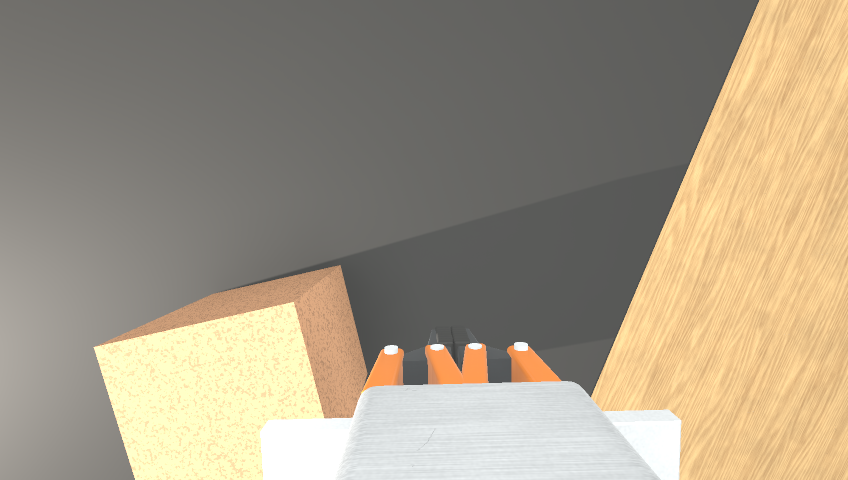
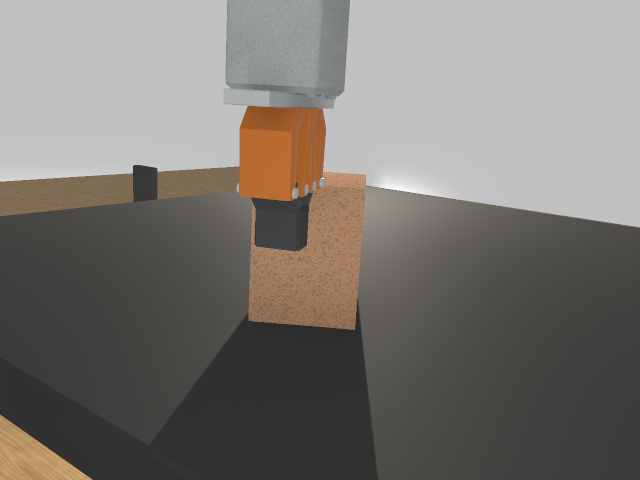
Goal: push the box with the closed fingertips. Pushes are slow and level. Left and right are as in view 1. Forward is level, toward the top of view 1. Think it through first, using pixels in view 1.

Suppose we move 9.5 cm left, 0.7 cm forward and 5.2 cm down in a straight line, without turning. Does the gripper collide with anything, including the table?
Path of the gripper's tip: (450, 353) to (260, 303)
Height above the table: 5.7 cm to 0.5 cm
After 2.4 cm, a finger hits the box at (320, 405).
Answer: Yes.
